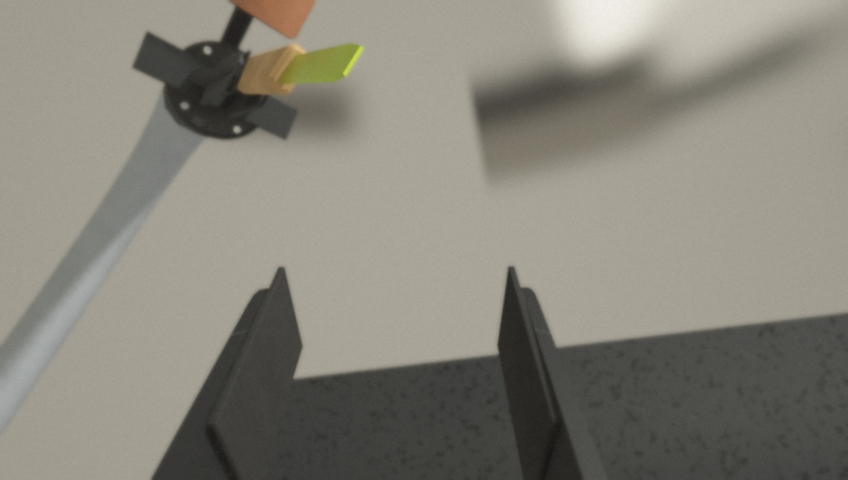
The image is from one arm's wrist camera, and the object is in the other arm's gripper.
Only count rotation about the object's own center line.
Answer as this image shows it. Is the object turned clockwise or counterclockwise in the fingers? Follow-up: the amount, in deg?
Clockwise, 9°
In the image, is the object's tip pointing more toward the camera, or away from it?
Toward
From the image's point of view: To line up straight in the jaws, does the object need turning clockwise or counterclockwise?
Counterclockwise
